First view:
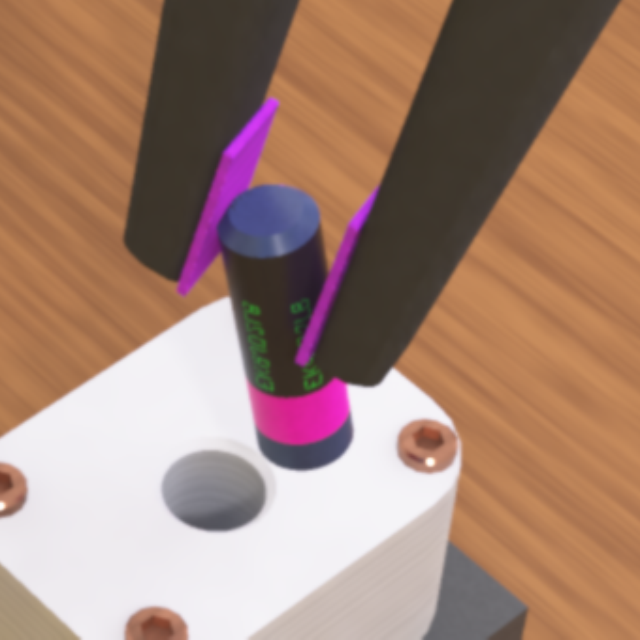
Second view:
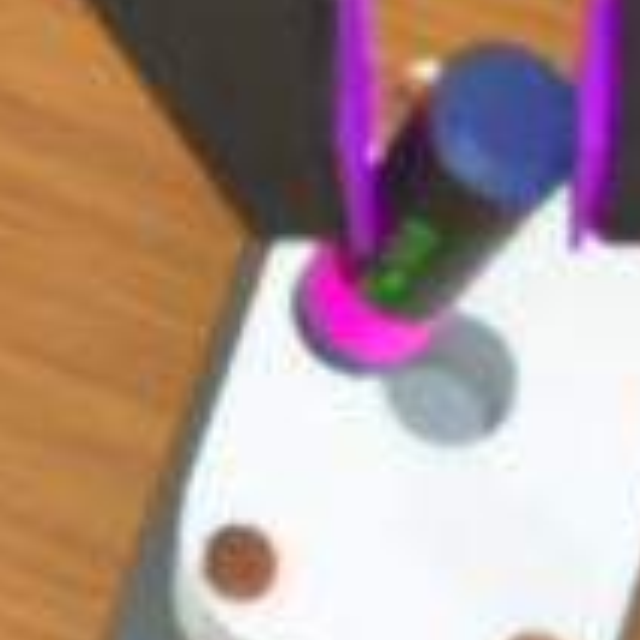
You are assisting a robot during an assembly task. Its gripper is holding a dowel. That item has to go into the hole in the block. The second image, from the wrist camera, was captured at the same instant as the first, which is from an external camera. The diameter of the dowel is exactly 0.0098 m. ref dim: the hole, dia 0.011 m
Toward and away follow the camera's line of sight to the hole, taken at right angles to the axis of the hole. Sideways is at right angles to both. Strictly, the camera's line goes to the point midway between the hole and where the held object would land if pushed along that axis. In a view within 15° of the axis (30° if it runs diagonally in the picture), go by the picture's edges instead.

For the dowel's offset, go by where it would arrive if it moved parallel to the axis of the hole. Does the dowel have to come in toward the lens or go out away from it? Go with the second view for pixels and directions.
out
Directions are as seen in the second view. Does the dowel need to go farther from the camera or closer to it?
Farther from the camera, by 3.8 mm.
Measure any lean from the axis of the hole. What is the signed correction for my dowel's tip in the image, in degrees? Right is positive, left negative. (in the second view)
8°
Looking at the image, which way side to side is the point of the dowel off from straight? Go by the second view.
Left
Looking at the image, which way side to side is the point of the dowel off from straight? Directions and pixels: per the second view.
Left
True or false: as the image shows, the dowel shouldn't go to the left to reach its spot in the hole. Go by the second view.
True
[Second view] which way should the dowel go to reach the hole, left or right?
right
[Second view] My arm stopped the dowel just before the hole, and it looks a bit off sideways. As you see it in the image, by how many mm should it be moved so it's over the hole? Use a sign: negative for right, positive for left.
-8.8 mm
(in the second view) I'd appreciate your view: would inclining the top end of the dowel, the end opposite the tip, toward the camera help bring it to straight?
Yes
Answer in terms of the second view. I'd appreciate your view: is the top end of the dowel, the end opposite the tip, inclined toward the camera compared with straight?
No
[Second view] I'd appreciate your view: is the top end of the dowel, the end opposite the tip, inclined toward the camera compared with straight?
No
